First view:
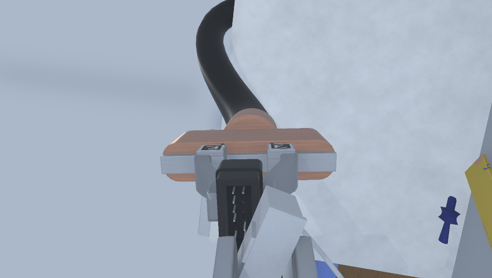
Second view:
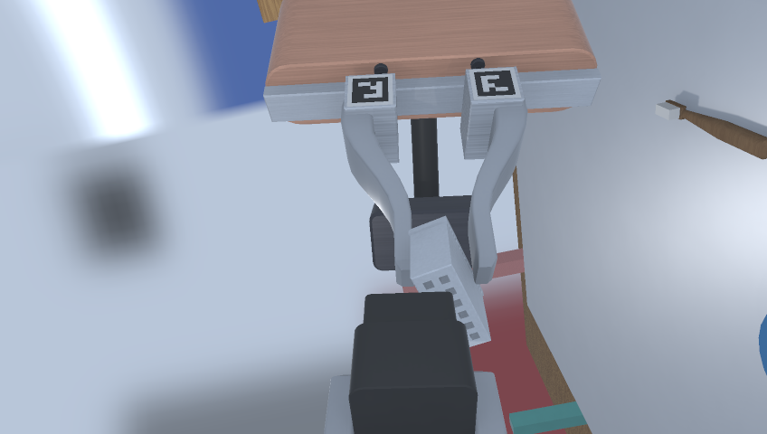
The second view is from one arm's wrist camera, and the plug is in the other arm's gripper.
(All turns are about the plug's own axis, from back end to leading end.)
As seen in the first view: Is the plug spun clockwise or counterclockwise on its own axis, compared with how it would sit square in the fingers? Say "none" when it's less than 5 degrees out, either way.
clockwise
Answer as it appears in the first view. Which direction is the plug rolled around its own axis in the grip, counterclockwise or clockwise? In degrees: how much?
clockwise, 23 degrees
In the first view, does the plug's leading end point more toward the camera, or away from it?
away
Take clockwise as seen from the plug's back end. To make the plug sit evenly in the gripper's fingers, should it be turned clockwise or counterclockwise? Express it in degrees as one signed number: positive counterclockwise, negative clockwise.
+23
